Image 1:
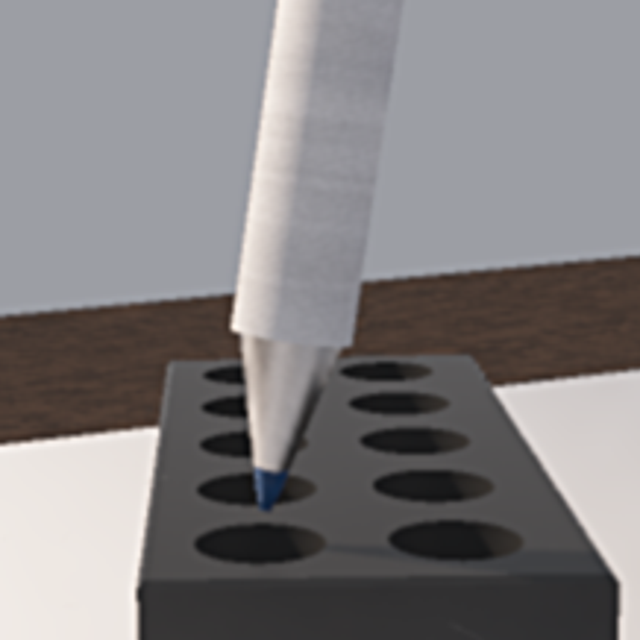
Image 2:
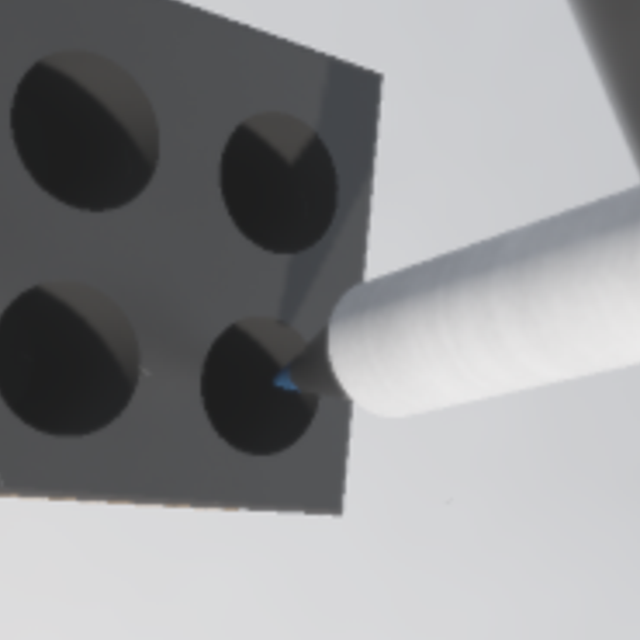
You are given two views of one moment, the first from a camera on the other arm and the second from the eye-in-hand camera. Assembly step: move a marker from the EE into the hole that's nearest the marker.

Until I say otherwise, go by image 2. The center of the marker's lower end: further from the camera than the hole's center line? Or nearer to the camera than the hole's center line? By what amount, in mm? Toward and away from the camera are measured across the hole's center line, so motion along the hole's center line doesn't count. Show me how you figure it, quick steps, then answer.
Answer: Image 2: leading end at (280, 380), hole at (262, 386)
Image 1: leading end at (265, 510), hole at (260, 543)
Let g be the gap along the axis, d the offset away from image 2's camera, and s the offset downward in image 2
s ≈ -0.9 mm
In image 2 it looks 2.0 mm out along the axis: 0.56 g + 0.83 d = 2.0
In image 1 it looks 4.2 mm out along the axis: 0.95 g - 0.31 d - 0.03 s = 4.2
Solving: g = 4.2 mm, d = -0.5 mm
=> nearer, 0.5 mm
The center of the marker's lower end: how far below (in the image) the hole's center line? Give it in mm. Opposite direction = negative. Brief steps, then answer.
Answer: Leading end at (280, 380), hole at (262, 386)
Gap along the axis ≈ 4.2 mm
Pushed straight in, it lands at (260, 379)
Its miss has a component of 7.0 px toward the top of the picture
Scale that way ≈ 8.15 px/mm
Offset = 7.0 / 8.15 = 0.9 mm
=> -0.9
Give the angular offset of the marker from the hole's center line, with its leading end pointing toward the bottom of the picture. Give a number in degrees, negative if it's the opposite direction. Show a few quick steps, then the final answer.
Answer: Leading end at (280, 380)
50 mm back along its center line: (548, 302)
If it were straight, that would be at (575, 392)
The difference has a component of 87.8 px toward the top of the picture
At about 10.3 px/mm, that's 87.8 / 10.3 = 8.5 mm
Its tail end leans asin(8.5 / 50) = 10° that way, so its leading end points toward the bottom of the picture
=> 10
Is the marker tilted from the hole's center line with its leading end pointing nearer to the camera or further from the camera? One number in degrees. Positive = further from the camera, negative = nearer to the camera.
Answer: 4
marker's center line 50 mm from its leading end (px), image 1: (323, 123)
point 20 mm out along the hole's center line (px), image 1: (256, 392)
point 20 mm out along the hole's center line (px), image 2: (363, 391)
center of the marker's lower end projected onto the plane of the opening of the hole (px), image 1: (266, 541)
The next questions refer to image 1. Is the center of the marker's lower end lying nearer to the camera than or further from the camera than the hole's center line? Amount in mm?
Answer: further, 0.5 mm
